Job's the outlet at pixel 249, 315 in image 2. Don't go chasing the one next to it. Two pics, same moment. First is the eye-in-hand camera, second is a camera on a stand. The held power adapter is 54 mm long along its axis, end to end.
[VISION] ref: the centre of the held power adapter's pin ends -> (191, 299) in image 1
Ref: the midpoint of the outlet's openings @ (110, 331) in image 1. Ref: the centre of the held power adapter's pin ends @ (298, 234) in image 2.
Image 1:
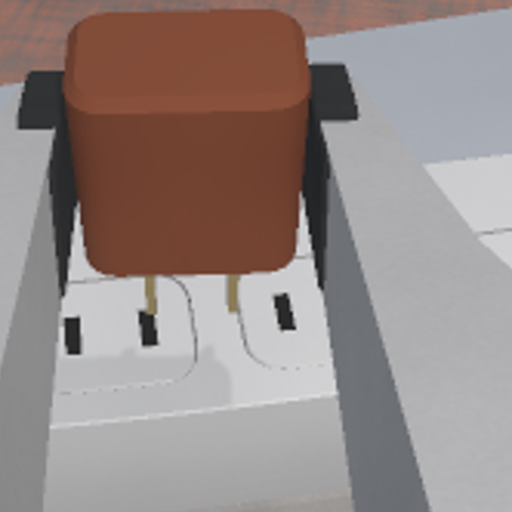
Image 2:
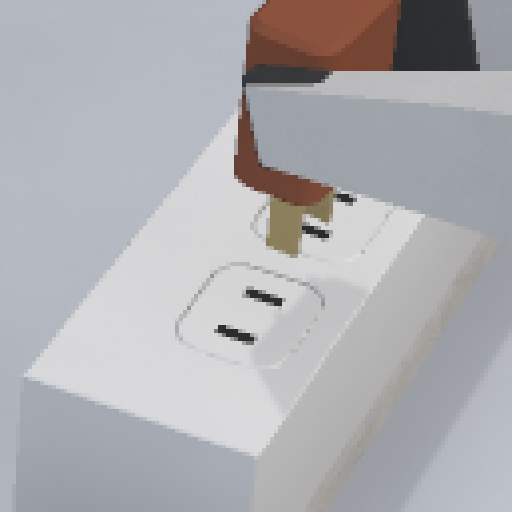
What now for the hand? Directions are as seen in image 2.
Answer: Twist the held power adapter 6° counterclockwise, as seen from its tail end. Move the held power adapter 7.4 mm left and 11.7 mm to the near side. Then slide it straight in.
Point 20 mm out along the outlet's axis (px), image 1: (101, 260)
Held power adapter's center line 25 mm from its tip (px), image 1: (189, 199)
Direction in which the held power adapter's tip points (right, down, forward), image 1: [0.02, 0.72, 0.70]
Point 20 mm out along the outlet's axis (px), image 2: (259, 231)
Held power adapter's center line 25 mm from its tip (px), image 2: (311, 127)
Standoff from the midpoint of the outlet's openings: 11.4 mm
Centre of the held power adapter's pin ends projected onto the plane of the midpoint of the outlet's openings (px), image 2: (293, 281)
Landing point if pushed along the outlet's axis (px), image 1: (192, 337)
